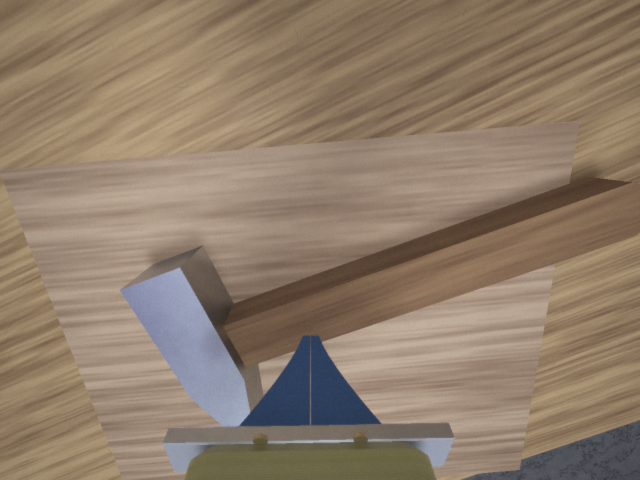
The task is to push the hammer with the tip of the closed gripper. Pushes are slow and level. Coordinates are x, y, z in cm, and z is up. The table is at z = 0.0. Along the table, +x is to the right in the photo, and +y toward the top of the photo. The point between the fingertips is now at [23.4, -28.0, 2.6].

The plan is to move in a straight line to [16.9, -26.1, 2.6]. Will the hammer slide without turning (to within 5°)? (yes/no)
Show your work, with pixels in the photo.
The push goes from [310, 339] to [177, 308].
In the photo, it goes mostly left.
The center of mass is at [230, 334]. Projected to the push's height, it's at [224, 347].
The push's line passes above the center of mass.
Pushing left, above the center of mass, turns it counterclockwise.
Answer: no

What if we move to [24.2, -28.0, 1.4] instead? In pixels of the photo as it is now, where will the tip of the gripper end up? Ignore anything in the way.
[325, 325]
